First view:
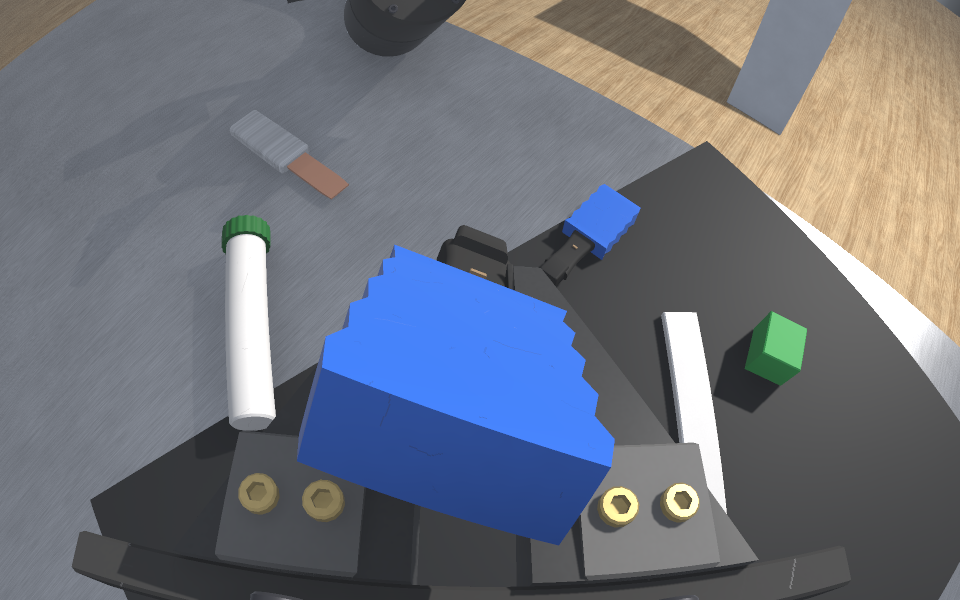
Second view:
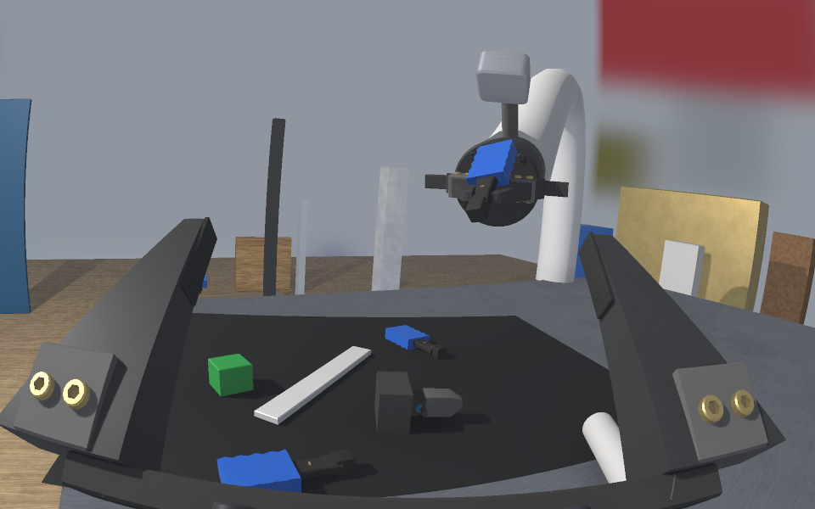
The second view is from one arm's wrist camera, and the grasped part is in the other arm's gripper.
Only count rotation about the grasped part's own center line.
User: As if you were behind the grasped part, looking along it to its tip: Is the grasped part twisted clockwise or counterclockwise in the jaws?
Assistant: clockwise
